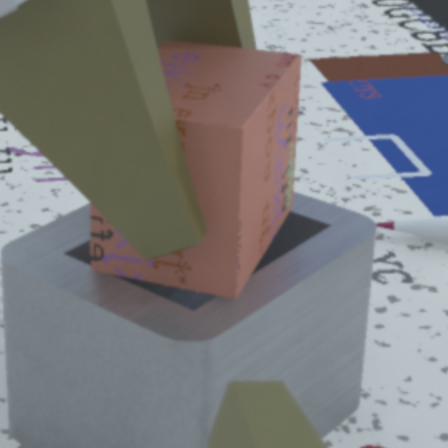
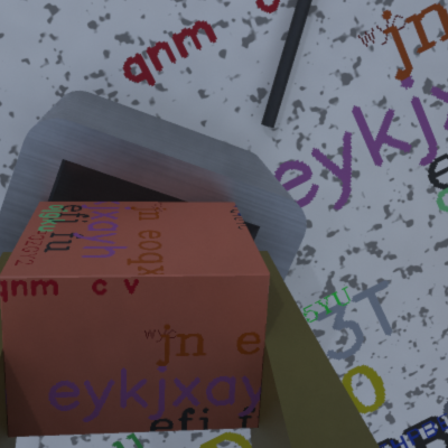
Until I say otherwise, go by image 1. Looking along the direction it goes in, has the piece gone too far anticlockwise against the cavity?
Yes
